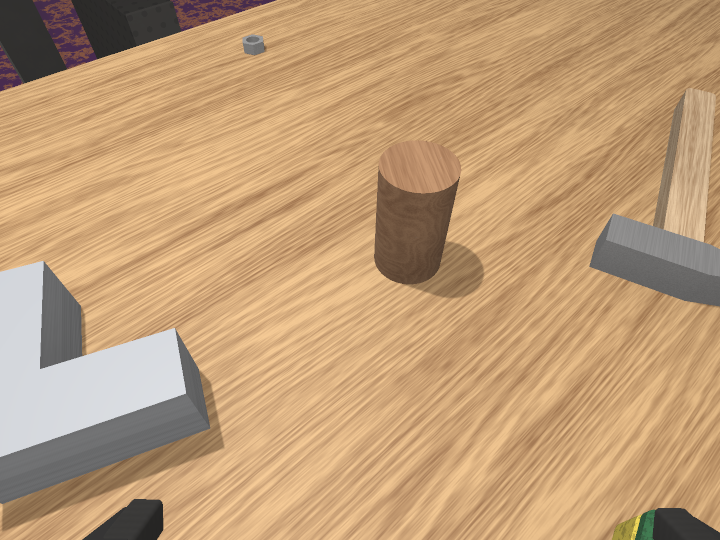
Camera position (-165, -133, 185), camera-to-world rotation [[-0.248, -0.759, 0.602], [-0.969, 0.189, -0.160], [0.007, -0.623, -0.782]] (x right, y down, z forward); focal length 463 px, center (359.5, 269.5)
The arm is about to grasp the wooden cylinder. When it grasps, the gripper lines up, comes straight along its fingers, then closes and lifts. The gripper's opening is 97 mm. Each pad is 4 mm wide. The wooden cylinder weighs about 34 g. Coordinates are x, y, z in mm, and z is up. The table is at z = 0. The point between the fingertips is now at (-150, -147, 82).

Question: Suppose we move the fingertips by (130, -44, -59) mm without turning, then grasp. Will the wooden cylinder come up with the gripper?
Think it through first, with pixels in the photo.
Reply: Open fingertips: (299, 225) and (501, 228)
Their height above the table: 23 mm
Way in: clear.
The fingers overlap it by 26 mm from their tips.
Width at the pads: 34 mm
Once gripped, the pads press on it head-on.
Weight: about 34 g
Center of mass: (412, 216)
The pads can hold that.
Answer: Yes
